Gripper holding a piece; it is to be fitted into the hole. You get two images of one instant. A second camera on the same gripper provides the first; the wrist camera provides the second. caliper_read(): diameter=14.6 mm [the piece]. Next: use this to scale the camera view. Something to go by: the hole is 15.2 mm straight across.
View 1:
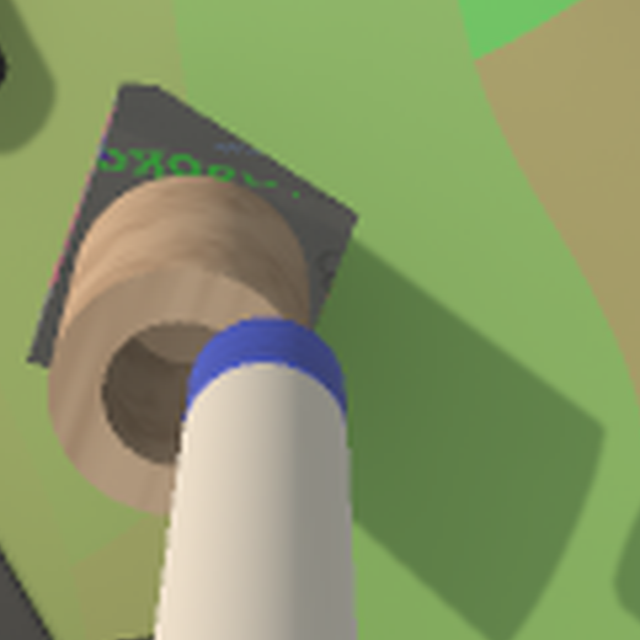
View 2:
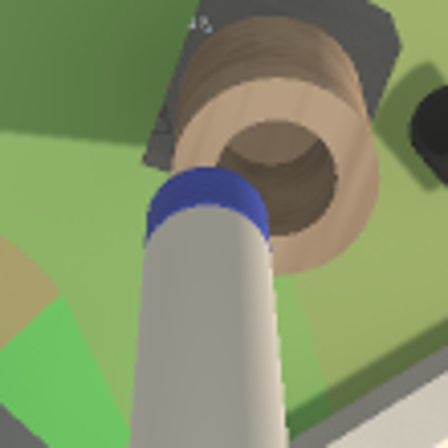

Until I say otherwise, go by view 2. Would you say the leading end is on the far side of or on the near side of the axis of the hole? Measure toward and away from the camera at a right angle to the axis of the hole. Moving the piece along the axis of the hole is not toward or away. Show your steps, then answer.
View 2: leading end at (207, 220), hole at (275, 179)
View 1: leading end at (267, 387), hole at (180, 395)
Let g be the gap along the axis, d the offset away from view 2's camera, and s the offset to the right in view 2
s ≈ -8.5 mm
In view 2 it looks 4.3 mm out along the axis: 0.32 g + 0.95 d + 0.06 s = 4.3
In view 1 it looks -1.5 mm out along the axis: 0.36 g - 0.92 d + 0.12 s = -1.5
Solving: g = 6.2 mm, d = 3.0 mm
Final answer: far side
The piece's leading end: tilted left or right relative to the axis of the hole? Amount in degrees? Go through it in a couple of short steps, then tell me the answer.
Leading end at (207, 220)
50 mm back along its center line: (208, 409)
If it were straight, that would be at (201, 397)
The difference has a component of 6.6 px right
At about 10.46 px/mm, that's 6.6 / 10.46 = 0.6 mm
Its tail end leans asin(0.6 / 50) = 1° that way, so its leading end points left
Final answer: left, 1°
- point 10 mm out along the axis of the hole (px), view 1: (176, 434)
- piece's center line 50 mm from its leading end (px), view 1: (257, 613)
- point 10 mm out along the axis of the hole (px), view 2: (277, 205)
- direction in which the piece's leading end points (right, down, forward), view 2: [-0.03, -0.40, 0.92]
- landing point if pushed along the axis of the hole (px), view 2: (207, 203)
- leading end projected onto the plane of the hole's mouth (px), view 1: (267, 364)
